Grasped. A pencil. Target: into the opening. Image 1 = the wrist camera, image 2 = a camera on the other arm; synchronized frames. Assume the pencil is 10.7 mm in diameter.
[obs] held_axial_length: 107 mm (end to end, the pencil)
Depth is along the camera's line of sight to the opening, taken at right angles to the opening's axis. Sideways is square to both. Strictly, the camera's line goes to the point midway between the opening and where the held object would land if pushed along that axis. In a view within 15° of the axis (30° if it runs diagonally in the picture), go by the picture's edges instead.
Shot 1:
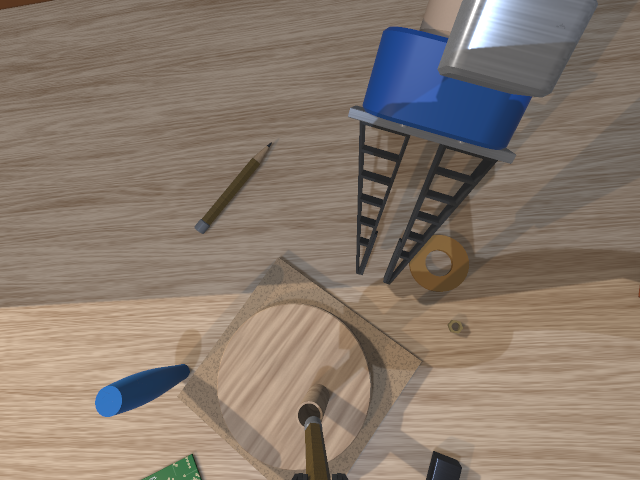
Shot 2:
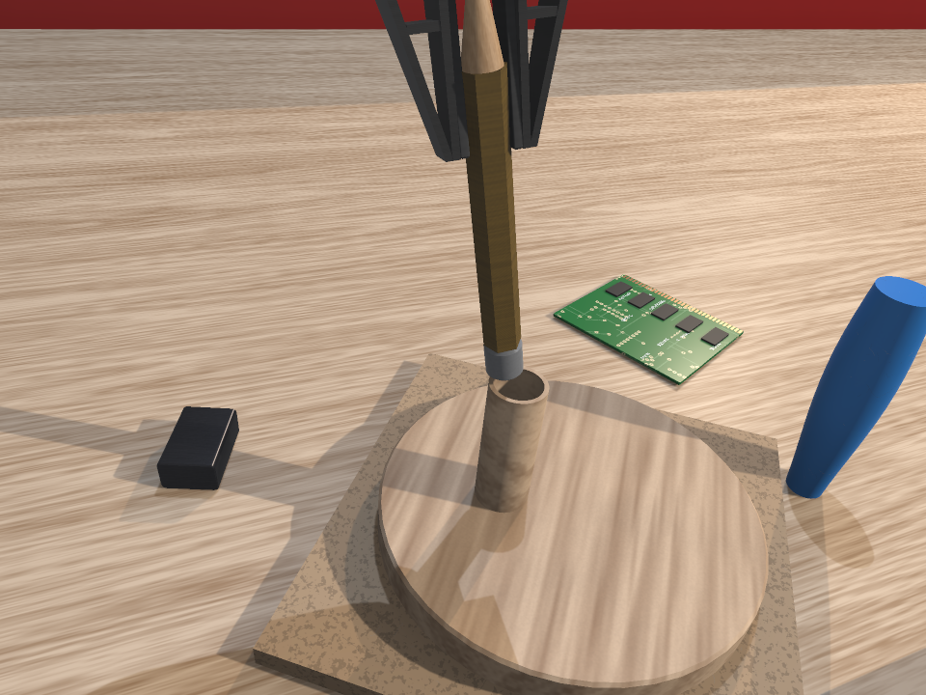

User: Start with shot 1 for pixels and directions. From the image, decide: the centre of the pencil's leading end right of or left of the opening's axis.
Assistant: right
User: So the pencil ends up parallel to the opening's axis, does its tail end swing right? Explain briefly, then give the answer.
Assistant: Leading end at [313, 424]
50 mm back along its center line: [317, 464]
If it were straight, that would be at [297, 463]
The difference has a component of 18.2 px right
At about 2.18 px/mm, that's 18.2 / 2.18 = 8.3 mm
Its tail end leans asin(8.3 / 50) = 10° that way, so its leading end points left
So: no
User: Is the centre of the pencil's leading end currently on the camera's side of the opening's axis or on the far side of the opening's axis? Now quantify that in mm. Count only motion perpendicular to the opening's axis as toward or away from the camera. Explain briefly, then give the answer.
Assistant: Shot 1: leading end at [313, 424], opening at [309, 415]
Shot 2: leading end at [504, 370], opening at [518, 383]
Let g be the gap along the axis, d the offset away from shot 1's camera, and s the offset to the right in shot 1
s ≈ 4.4 mm
In shot 1 it looks 3.3 mm out along the axis: 0.34 g + 0.94 d - 0.03 s = 3.3
In shot 2 it looks 3.1 mm out along the axis: 0.79 g + 0.62 d - 0.04 s = 3.1
Solving: g = 1.8 mm, d = 3.0 mm
So: 3.0 mm to the far side
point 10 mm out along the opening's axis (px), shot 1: [306, 421]
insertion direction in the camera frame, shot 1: [0.13, 0.18, 0.98]
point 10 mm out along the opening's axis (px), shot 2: [523, 355]
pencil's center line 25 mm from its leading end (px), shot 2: [499, 298]
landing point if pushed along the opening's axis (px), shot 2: [503, 375]
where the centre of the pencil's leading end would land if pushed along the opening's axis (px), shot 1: [313, 423]
